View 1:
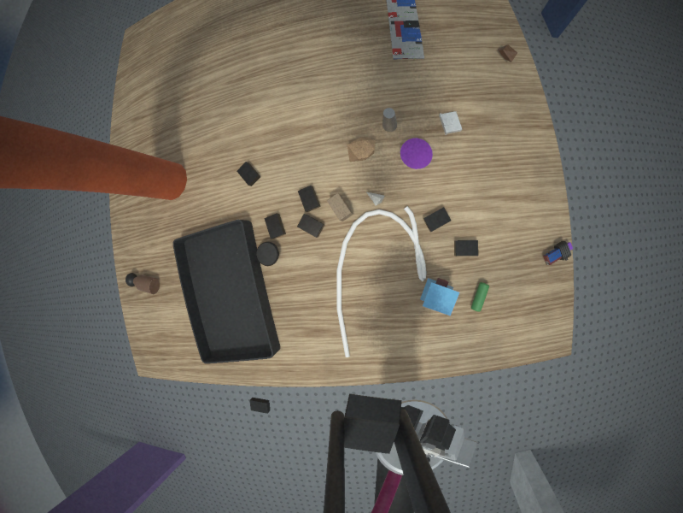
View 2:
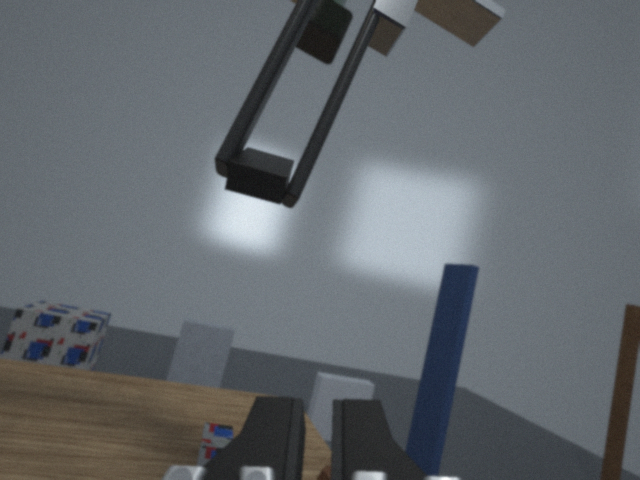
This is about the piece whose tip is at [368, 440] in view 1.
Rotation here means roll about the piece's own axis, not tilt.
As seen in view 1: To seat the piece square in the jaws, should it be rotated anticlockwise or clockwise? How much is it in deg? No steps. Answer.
anticlockwise, 11°
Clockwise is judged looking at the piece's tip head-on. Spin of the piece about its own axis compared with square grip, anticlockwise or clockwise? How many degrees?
anticlockwise, 11°
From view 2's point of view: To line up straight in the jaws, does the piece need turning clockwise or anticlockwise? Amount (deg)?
clockwise, 11°
